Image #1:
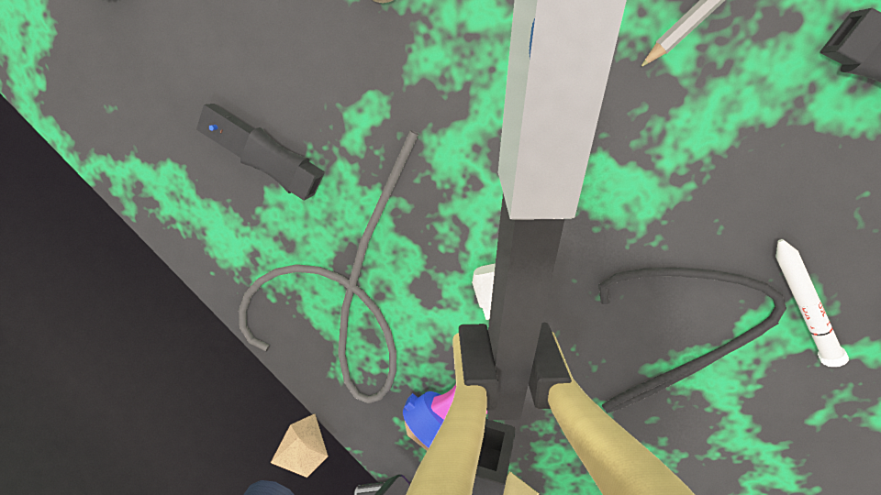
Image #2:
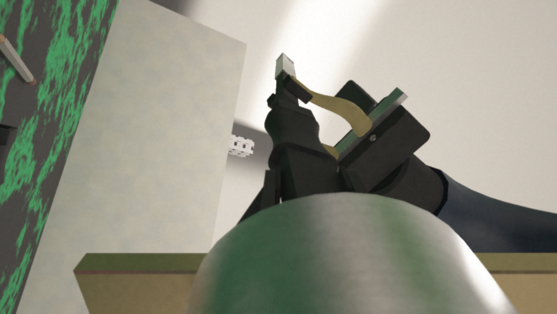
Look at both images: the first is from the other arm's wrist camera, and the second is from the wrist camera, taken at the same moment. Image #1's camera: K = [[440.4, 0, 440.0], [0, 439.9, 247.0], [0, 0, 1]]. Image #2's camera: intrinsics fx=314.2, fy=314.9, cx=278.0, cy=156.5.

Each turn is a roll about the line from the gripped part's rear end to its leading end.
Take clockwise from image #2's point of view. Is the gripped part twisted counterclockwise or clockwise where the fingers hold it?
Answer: Clockwise
